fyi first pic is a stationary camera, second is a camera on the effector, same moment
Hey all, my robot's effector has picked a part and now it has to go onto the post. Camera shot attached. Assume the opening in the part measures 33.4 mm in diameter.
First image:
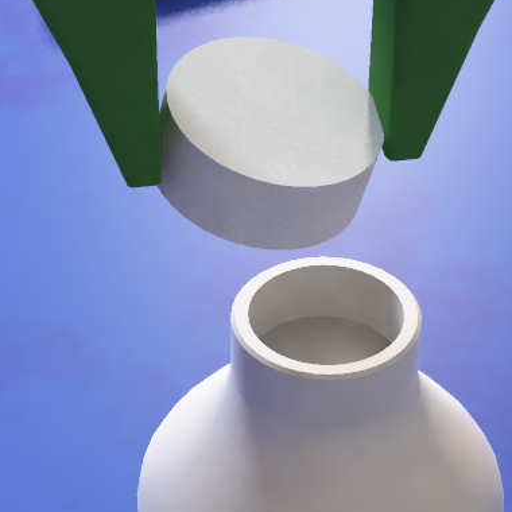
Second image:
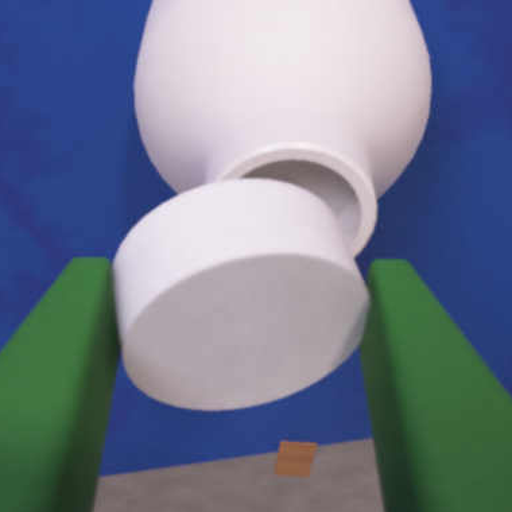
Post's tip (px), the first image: (325, 313)
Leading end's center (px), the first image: (254, 173)
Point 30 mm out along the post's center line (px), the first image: (331, 173)
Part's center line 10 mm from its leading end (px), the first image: (269, 129)
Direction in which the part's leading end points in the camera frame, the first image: [-0.18, 0.66, 0.73]
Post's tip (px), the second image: (290, 220)
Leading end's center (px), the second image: (229, 268)
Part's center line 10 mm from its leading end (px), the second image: (243, 317)
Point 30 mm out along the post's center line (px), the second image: (298, 334)
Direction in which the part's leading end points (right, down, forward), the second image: [-0.22, -0.78, 0.59]
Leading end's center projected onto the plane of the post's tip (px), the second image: (231, 179)
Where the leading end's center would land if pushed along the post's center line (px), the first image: (253, 287)
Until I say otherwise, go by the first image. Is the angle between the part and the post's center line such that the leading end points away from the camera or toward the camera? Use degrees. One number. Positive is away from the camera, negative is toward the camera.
5
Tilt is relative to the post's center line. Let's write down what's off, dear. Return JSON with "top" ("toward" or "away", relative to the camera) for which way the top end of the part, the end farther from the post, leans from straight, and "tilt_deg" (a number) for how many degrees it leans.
{"top": "toward", "tilt_deg": 5}
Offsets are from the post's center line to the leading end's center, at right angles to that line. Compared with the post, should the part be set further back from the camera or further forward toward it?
Further forward
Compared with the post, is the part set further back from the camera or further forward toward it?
Further back
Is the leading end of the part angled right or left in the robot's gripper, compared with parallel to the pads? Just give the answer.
Left
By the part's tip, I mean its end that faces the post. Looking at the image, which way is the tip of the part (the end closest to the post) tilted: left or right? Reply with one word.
left
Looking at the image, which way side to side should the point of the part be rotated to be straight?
Right
